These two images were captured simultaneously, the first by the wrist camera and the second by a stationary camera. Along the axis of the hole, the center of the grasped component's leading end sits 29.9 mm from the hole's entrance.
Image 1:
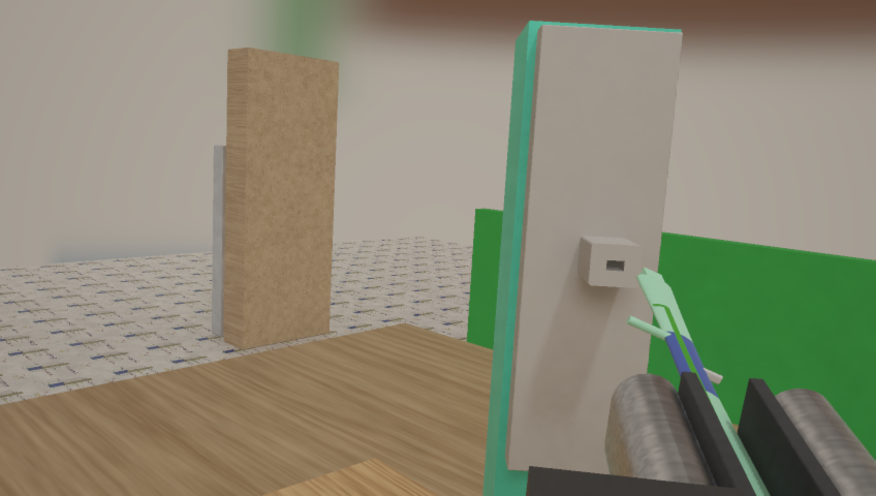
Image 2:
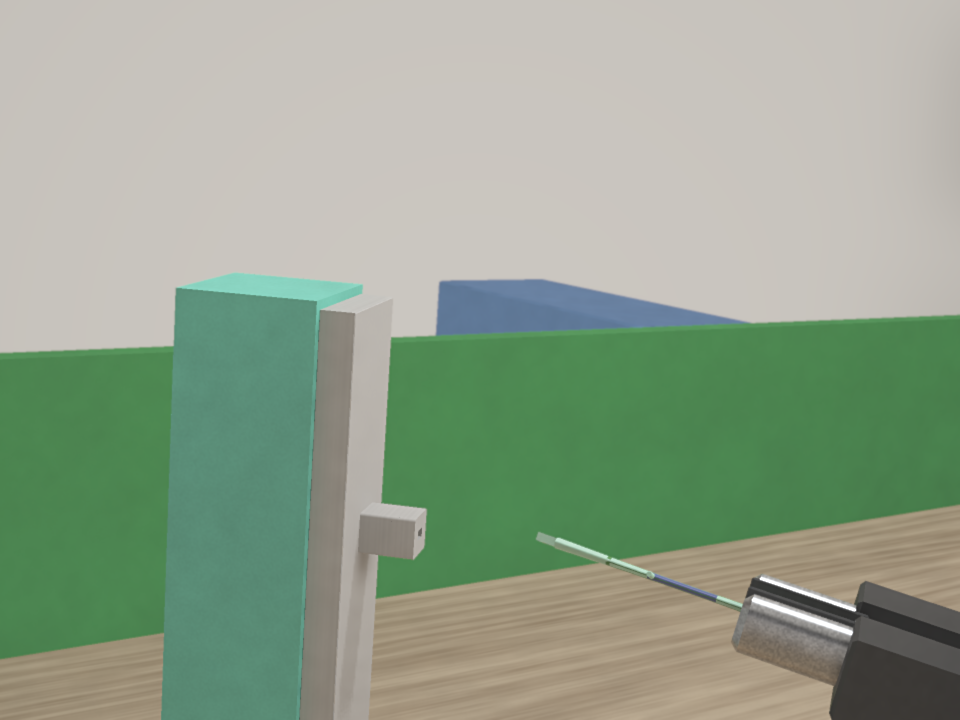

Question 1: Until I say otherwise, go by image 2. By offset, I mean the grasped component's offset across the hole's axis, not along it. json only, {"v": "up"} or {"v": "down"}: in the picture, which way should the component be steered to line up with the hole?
{"v": "down"}

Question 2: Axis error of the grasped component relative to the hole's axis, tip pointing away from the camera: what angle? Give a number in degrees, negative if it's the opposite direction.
+3.3

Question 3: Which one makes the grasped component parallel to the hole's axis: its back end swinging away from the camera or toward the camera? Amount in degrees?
3.3° away

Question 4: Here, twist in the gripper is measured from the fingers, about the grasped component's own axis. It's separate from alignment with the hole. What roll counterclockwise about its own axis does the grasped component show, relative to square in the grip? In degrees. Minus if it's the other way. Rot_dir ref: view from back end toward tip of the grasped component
-20.2

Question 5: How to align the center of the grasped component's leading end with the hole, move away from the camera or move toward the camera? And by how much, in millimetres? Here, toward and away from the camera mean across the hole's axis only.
1.8 mm away

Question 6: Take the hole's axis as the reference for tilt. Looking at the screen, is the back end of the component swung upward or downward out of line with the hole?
downward

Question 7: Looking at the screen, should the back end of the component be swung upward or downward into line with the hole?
upward

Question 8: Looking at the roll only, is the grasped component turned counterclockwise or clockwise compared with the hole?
clockwise

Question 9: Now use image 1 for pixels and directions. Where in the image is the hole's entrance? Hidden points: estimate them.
(615, 265)

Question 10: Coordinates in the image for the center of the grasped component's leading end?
(649, 274)

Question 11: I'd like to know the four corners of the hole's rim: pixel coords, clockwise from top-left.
(606, 260), (624, 261), (623, 271), (605, 270)

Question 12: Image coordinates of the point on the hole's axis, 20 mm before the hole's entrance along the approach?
(638, 281)

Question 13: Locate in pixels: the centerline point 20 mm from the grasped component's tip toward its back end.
(668, 317)

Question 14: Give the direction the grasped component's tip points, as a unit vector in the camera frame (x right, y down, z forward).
[0.13, -0.32, 0.94]

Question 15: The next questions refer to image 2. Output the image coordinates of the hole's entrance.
(419, 533)

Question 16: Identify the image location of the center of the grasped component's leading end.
(538, 536)

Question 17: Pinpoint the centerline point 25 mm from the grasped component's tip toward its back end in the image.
(634, 570)

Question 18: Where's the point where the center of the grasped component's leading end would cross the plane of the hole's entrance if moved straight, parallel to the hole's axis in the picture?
(419, 522)

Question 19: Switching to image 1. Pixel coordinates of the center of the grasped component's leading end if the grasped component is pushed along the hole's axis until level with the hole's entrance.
(612, 251)
